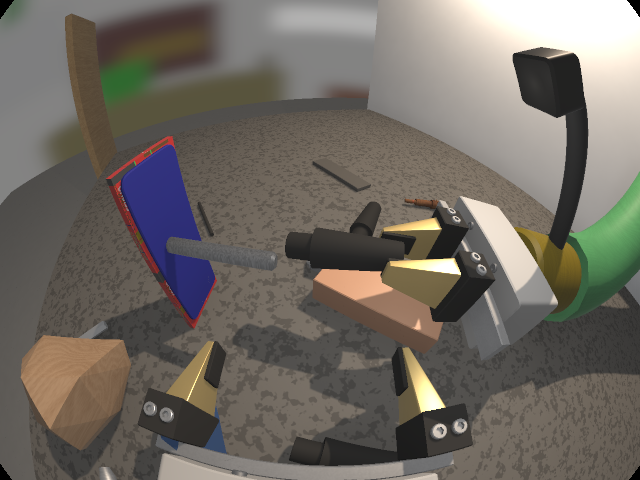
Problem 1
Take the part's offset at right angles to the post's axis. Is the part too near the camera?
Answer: No
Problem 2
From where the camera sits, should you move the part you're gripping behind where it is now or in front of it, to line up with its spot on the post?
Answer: In front
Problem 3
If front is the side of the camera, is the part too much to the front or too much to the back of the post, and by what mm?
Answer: Too much to the back, 21.8 mm.
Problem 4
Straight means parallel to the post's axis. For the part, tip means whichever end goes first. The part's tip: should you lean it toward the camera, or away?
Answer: toward
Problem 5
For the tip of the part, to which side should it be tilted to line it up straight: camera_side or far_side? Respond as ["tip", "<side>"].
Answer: ["tip", "camera_side"]
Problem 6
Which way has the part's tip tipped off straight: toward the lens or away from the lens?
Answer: Away from the lens, by 7°.
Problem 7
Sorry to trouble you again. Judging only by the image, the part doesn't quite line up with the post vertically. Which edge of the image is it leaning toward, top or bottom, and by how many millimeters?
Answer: Top, 9.3 mm
